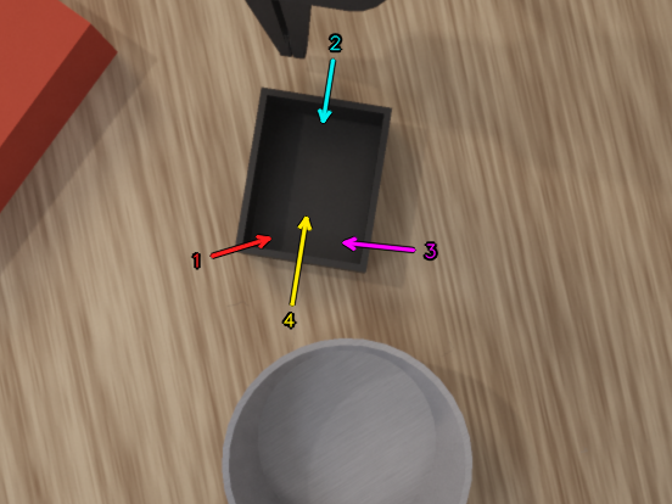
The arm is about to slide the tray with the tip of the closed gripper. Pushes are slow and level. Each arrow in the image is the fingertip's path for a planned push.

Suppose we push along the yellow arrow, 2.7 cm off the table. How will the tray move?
It slides along with almost no turn.
